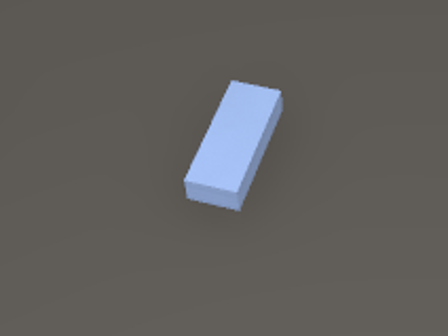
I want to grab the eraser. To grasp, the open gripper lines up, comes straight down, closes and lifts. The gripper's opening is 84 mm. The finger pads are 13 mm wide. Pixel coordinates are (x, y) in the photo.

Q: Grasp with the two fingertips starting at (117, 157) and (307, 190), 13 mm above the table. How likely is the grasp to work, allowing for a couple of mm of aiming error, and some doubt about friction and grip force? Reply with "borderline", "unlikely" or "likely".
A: borderline
